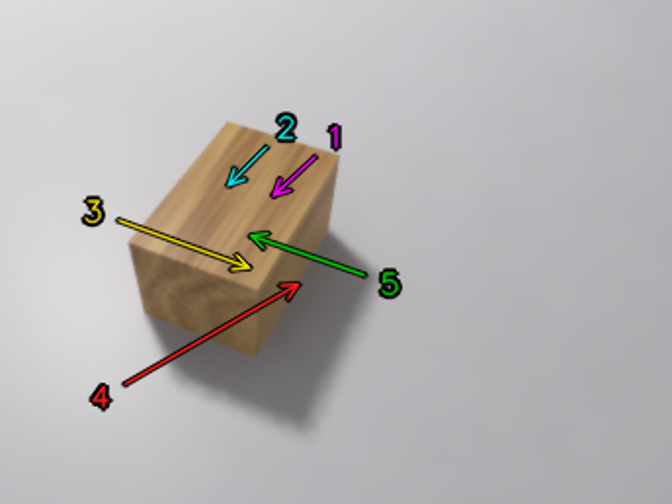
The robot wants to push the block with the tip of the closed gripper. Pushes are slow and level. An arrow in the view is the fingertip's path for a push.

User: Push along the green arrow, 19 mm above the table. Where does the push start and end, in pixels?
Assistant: From (364, 275) to (251, 235)

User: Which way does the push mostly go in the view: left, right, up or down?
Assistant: left

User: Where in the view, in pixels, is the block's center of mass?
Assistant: (241, 234)

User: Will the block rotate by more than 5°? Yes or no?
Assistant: No
